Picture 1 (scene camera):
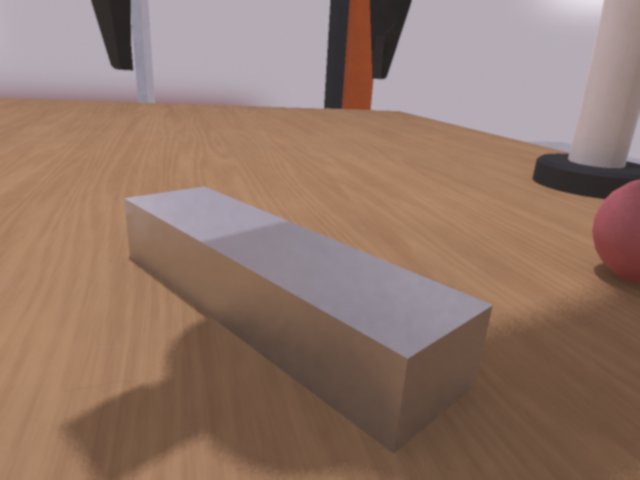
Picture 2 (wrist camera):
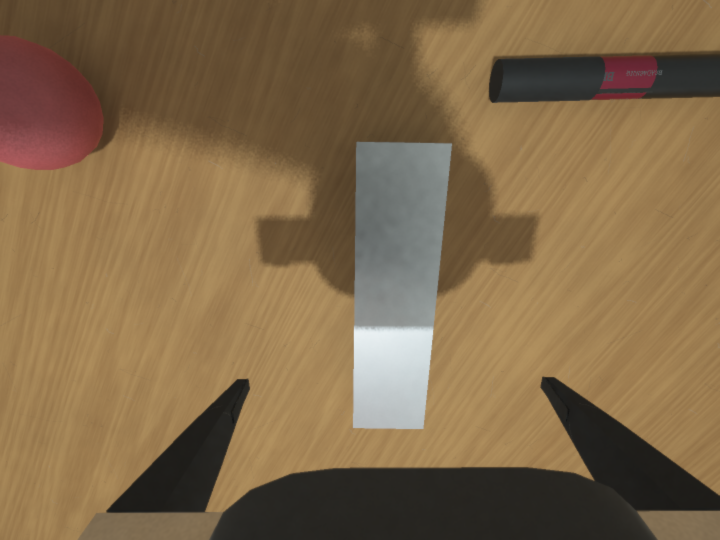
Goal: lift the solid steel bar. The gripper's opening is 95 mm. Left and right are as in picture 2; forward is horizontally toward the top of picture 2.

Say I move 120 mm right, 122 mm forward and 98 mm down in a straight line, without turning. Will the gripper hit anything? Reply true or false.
true
